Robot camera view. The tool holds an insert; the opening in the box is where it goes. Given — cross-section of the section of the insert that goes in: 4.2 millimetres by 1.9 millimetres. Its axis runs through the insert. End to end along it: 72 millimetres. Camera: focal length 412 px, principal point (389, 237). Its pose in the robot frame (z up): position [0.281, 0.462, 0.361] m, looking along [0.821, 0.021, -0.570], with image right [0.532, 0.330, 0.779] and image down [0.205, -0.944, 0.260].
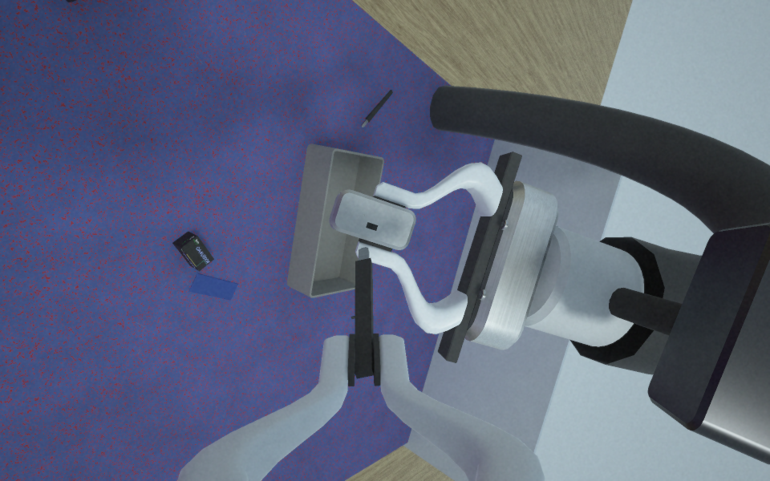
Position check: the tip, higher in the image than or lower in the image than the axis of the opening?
lower
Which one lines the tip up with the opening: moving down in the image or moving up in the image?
up
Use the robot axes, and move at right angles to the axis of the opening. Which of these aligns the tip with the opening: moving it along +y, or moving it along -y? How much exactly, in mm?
9.8 mm +y
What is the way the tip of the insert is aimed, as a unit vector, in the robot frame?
[0.62, 0.42, -0.67]
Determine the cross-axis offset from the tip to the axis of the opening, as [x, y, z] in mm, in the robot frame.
[0.3, 9.8, 0.2]
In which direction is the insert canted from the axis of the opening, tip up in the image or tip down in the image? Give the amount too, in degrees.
23 deg up
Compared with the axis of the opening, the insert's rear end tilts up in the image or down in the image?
down
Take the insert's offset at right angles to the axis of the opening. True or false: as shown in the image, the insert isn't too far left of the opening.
False
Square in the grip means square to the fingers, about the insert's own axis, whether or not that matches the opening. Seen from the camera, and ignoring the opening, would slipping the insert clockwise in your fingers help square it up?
Yes
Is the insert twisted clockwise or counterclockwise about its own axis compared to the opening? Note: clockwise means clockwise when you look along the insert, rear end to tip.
counterclockwise
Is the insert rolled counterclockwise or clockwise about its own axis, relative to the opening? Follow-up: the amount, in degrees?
33 deg counterclockwise
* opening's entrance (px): (371, 226)
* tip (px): (363, 248)
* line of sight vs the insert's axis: 28 deg
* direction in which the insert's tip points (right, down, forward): [-0.06, -0.44, 0.90]
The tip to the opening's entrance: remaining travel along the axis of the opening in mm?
Unclear from nearly end-on: about 0 to 15 mm. A side view would help.
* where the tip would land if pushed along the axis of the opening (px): (363, 247)
